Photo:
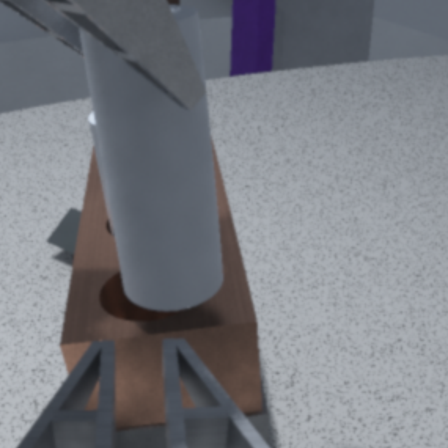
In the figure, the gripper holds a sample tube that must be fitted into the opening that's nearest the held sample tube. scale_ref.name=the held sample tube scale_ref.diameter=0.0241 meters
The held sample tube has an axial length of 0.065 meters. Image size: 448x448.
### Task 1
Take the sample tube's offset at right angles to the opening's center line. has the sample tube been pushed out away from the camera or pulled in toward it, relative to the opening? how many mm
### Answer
pulled in toward the camera, 9.5 mm
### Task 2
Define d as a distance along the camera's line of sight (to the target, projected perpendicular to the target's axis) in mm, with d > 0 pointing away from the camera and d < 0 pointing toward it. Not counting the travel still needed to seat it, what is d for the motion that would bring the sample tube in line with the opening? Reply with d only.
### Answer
9.5
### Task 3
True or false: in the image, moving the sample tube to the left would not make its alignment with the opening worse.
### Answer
True
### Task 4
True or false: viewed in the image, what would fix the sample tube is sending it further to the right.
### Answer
False
